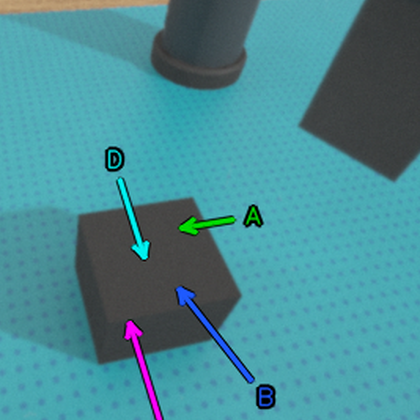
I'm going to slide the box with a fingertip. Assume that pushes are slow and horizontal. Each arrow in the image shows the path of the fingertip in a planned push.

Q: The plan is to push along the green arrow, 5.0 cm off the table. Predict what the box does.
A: It slides, and turns counterclockwise by about 20° (seen from above).

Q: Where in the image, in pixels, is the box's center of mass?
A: [146, 279]

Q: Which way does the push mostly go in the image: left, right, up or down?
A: left

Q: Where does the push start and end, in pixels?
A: From [232, 219] to [182, 228]
